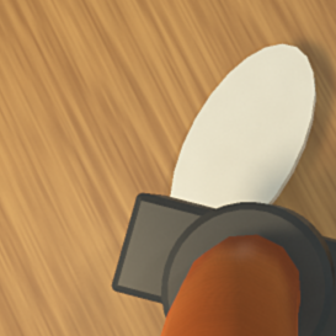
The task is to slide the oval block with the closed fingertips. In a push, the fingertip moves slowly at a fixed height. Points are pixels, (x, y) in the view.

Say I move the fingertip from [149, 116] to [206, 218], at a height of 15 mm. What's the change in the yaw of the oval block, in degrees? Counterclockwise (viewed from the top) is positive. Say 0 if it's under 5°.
27

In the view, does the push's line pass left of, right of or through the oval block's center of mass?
Left of it

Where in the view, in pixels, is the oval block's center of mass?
[245, 146]

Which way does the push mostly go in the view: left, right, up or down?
down
